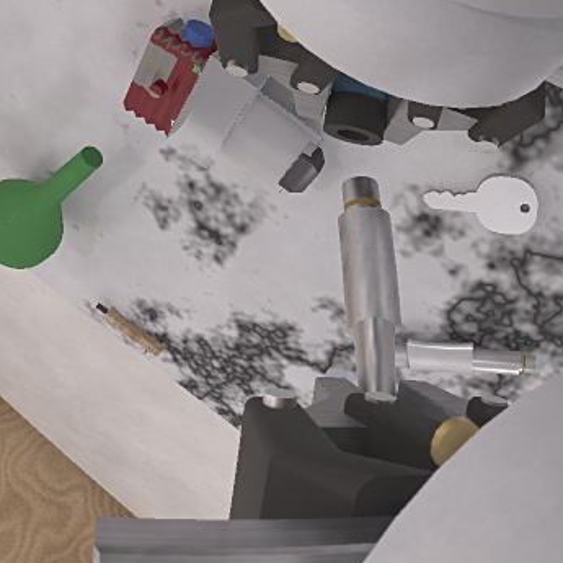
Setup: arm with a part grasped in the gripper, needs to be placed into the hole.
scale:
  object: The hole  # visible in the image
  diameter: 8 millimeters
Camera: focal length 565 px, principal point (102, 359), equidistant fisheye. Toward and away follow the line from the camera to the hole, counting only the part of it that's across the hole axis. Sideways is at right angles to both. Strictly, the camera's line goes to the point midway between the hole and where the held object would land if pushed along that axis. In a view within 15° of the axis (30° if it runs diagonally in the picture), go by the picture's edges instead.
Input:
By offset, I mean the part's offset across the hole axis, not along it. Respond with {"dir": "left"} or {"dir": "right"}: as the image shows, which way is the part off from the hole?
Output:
{"dir": "right"}

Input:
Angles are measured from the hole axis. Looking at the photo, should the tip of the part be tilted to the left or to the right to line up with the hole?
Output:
To the right.

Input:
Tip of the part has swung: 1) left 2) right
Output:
1

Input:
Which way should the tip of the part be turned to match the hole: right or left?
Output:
Right

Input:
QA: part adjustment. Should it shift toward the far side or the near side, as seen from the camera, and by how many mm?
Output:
Far side, 19.0 mm

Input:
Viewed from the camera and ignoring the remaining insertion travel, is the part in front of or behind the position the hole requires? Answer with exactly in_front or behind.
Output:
in_front

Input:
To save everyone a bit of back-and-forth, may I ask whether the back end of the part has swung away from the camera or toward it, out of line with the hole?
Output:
Toward
